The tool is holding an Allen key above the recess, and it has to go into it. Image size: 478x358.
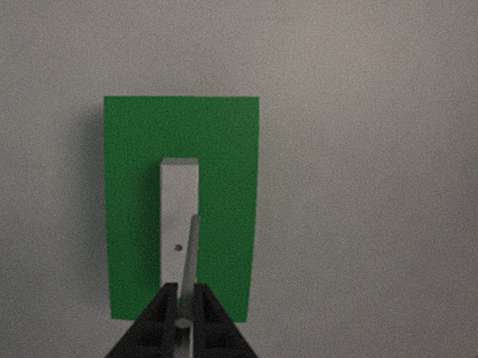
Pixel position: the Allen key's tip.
(195, 218)
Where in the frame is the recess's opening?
(178, 247)
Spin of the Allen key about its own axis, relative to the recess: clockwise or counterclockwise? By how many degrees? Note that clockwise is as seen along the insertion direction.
Can't tell exactly from this view: somewhere between 23 degrees clockwise and 11 degrees counterclockwise. I'd look again from closer, or from another side.
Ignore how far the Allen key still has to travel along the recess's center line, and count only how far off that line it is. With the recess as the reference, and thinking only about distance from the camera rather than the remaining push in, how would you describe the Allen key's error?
Closer to the camera than the target
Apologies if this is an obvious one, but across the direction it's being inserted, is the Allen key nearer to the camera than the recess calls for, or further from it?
nearer
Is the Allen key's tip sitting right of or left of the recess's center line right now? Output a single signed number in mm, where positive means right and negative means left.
7.8
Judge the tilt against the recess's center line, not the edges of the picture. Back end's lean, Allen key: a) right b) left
b
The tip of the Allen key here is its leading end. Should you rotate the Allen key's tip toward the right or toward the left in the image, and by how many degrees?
Toward the left, 3°
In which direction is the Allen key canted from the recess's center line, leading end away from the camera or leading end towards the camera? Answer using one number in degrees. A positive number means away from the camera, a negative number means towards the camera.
-1
